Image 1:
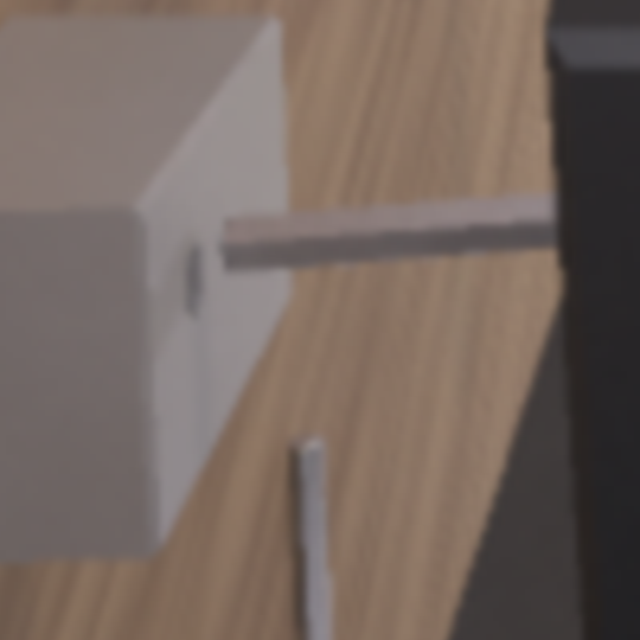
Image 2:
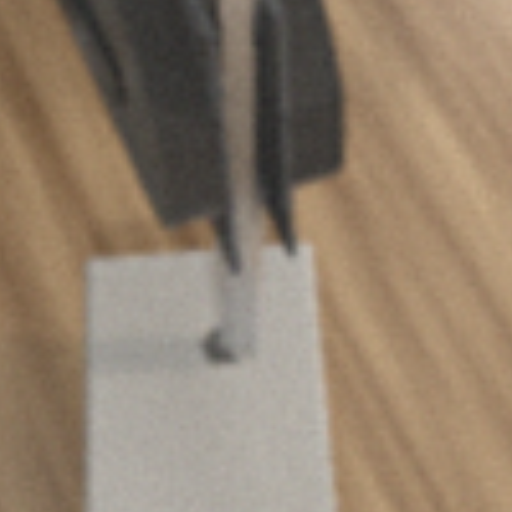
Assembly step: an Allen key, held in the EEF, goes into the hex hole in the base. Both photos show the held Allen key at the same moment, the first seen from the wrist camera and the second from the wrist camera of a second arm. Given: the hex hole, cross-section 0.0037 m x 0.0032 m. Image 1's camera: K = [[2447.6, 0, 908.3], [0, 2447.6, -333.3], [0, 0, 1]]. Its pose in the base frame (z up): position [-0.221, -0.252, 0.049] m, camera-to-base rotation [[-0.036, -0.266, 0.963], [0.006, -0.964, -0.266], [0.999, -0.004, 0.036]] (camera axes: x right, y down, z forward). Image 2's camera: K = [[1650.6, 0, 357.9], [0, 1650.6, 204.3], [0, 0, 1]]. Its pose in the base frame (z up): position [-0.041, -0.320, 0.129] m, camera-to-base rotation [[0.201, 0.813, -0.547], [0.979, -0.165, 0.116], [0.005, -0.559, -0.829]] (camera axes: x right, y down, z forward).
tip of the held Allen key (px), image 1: [226, 245]
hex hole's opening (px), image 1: [195, 280]
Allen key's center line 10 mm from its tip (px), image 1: [418, 231]
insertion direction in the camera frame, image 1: [-1.00, 0.00, -0.04]
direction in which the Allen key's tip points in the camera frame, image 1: [-0.99, 0.05, -0.10]
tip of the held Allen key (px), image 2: [242, 343]
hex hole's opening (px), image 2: [223, 343]
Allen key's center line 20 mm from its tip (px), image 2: [238, 212]
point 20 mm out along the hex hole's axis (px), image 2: [204, 197]
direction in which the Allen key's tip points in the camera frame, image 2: [-0.05, 0.50, 0.86]
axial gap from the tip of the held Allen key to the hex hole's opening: 1 mm
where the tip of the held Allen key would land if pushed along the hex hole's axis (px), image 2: [243, 352]
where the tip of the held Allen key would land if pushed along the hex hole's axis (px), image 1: [198, 245]
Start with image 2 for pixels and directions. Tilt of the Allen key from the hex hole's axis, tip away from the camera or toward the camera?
away
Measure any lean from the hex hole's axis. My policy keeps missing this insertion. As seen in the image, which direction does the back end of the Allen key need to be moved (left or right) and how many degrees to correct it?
Left, 2 degrees
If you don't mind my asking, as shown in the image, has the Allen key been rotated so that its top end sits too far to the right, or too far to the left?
Its top end sits 2° too far to the right.
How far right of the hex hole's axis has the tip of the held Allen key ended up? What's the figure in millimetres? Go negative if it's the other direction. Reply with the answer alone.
+1
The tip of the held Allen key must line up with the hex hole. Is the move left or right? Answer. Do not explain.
left
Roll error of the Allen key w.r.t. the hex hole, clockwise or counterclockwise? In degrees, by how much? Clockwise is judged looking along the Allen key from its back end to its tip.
Unclear from this view: somewhere between 13° clockwise and 20° counterclockwise. A closer look or another angle would help.
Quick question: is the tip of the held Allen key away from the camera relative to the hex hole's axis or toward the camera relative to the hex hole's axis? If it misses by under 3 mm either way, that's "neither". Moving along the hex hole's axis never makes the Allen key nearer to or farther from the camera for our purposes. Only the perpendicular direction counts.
neither
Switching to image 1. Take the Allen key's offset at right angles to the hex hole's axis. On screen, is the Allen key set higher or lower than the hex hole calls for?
higher
